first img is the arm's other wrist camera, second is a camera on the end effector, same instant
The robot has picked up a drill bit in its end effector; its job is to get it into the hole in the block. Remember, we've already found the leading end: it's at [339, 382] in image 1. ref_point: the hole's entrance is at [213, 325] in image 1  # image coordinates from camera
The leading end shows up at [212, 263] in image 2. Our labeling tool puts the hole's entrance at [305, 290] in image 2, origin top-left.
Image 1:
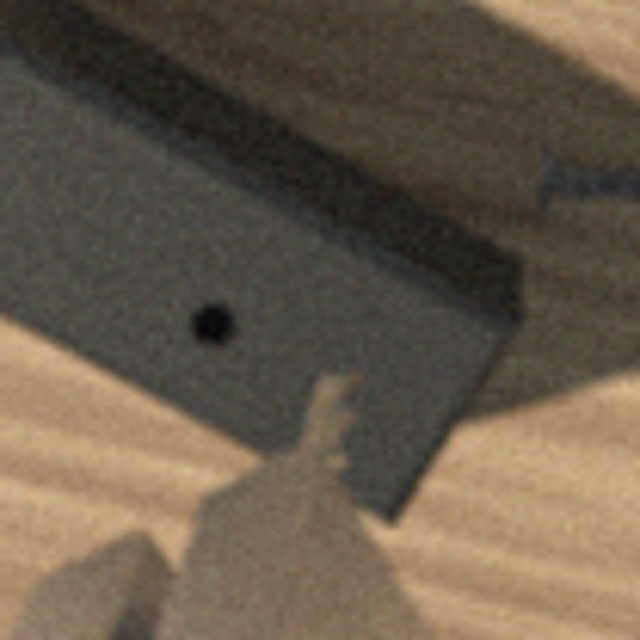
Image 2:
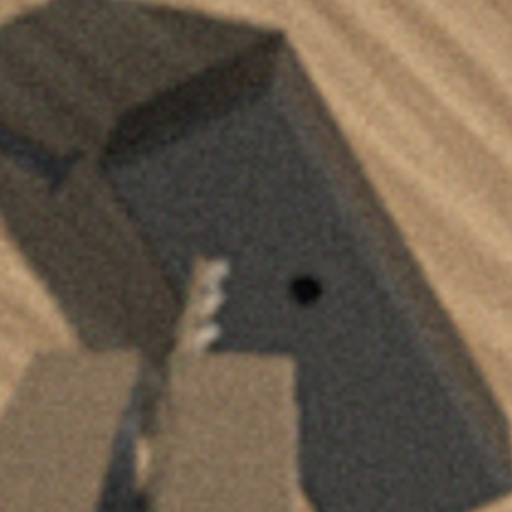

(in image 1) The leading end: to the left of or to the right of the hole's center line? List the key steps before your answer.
Leading end at [339, 382], hole at [213, 325]
Gap along the axis ≈ 9.4 mm
Pushed straight in, it lands at [348, 341]
Its miss has a component of 133.7 px to the right
Scale that way ≈ 13.32 px/mm
Offset = 133.7 / 13.32 = 10.0 mm
Final answer: right
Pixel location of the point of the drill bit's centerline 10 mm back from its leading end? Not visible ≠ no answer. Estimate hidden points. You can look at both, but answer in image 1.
[328, 430]
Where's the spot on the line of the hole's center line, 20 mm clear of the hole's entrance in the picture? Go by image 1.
[179, 416]
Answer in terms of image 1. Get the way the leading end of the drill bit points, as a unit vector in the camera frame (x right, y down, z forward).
[-0.06, -0.32, 0.94]
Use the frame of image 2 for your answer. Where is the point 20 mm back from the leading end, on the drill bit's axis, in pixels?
[195, 344]
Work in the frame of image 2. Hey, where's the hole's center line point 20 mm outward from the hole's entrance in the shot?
[298, 369]
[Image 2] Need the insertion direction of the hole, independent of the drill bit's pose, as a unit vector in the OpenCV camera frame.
[-0.07, -0.33, 0.94]
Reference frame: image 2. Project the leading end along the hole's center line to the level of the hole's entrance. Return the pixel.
[220, 230]
